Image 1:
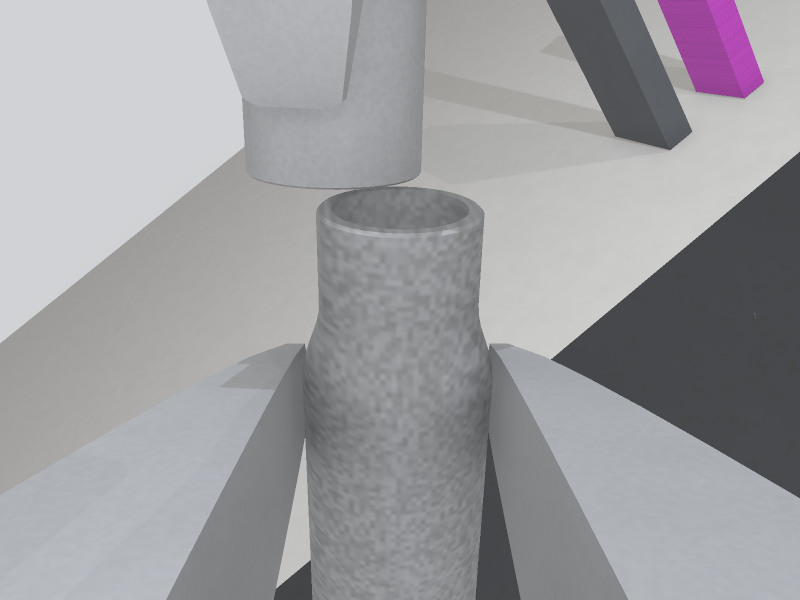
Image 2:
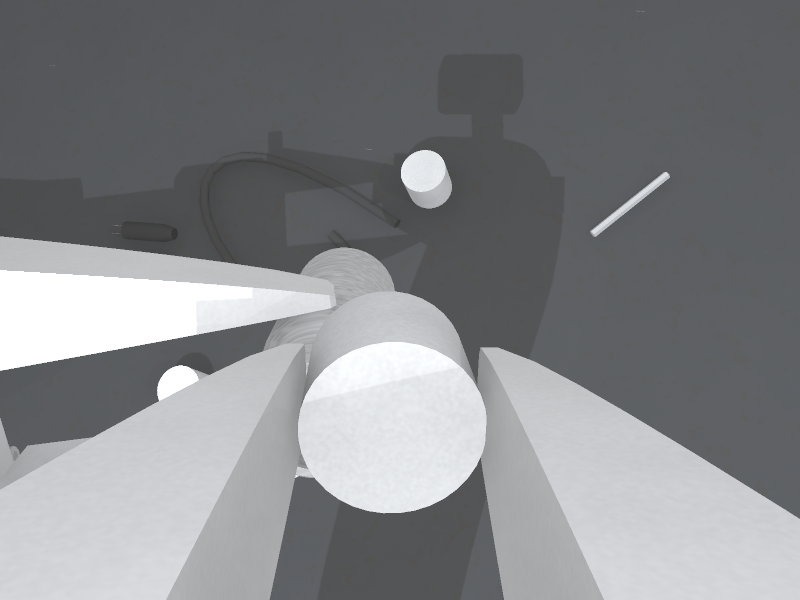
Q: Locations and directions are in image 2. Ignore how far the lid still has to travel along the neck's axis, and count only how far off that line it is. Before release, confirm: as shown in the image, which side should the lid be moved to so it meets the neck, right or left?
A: Left

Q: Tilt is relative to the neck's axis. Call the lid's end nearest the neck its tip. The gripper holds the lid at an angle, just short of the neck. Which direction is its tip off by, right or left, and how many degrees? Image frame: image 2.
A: Left, 3 degrees

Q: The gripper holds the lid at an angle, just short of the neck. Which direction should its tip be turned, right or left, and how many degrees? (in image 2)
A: Right, 3 degrees

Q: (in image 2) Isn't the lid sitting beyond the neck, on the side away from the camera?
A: No

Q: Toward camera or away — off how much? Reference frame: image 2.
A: 13.3 mm toward the camera.

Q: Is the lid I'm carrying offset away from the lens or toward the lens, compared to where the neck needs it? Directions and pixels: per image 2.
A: It's offset toward the lens.
